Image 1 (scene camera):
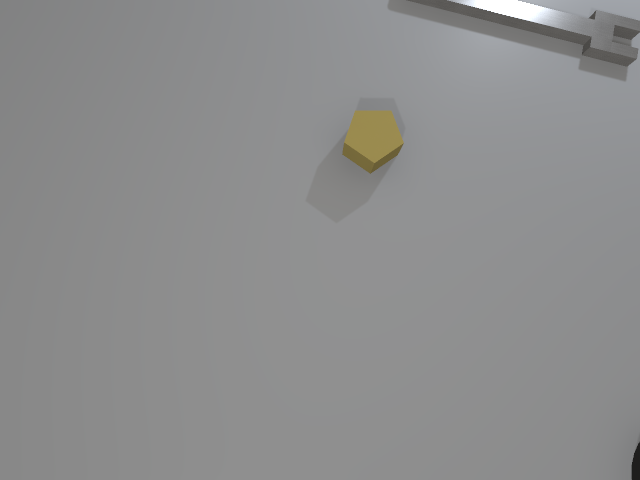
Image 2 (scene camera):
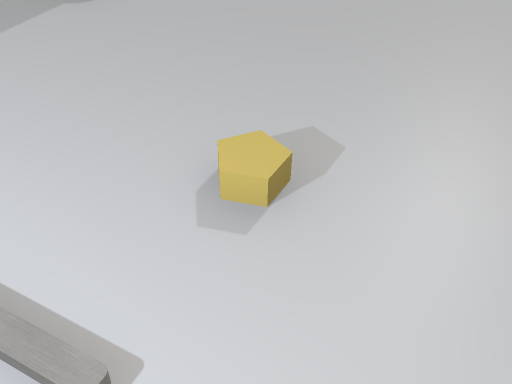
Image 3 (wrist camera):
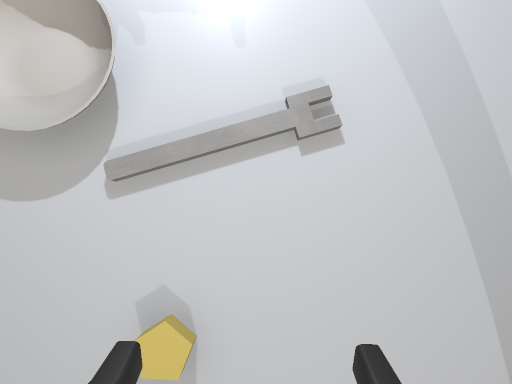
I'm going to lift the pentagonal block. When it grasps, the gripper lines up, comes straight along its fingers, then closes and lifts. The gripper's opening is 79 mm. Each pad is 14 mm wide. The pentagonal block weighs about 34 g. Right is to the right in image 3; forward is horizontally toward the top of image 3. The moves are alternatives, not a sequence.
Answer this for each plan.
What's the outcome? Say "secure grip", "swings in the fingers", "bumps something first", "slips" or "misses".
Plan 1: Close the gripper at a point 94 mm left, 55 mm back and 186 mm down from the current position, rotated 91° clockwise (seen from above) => bumps something first
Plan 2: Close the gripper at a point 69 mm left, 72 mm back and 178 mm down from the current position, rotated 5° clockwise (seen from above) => secure grip
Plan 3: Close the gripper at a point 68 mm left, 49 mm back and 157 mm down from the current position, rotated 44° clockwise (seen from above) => misses
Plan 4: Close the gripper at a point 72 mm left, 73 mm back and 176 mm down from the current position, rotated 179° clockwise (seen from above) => secure grip
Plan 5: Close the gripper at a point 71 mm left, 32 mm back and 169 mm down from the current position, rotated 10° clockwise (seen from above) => slips
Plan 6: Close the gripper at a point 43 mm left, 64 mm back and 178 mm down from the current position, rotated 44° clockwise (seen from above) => bumps something first
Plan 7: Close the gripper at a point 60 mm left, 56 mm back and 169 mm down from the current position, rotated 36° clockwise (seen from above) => secure grip
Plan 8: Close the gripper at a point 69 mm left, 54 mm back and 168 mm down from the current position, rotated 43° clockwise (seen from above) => secure grip
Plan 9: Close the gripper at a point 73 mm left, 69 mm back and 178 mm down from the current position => secure grip
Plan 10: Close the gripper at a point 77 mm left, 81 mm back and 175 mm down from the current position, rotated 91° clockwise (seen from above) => bumps something first
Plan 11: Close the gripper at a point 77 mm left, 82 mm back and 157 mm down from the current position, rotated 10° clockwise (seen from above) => misses
